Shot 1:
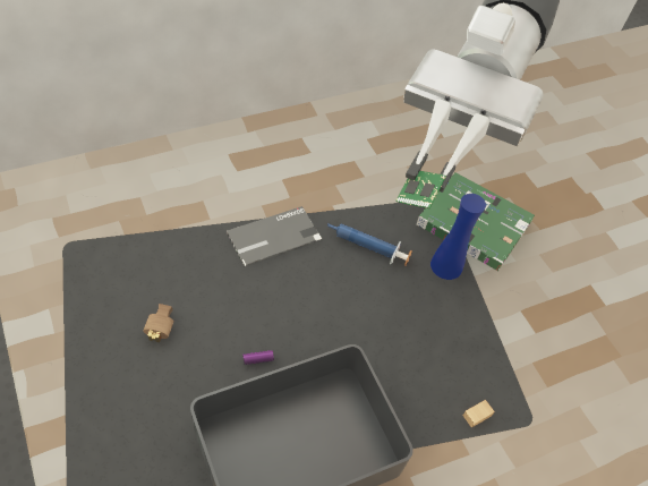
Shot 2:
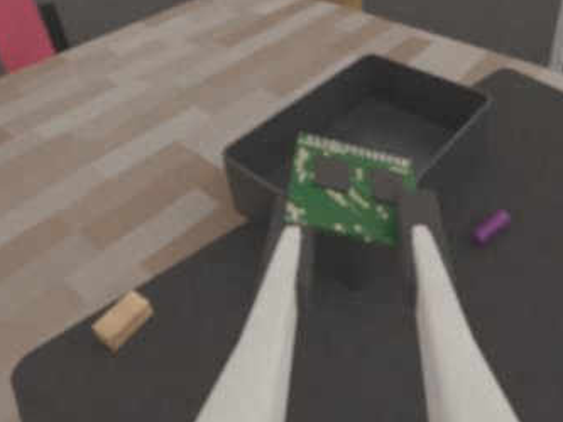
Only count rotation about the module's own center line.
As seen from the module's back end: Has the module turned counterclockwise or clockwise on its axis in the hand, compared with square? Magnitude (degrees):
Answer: clockwise, 17.2 deg
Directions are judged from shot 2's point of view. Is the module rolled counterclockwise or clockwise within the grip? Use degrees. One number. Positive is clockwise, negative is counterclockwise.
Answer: 17.2
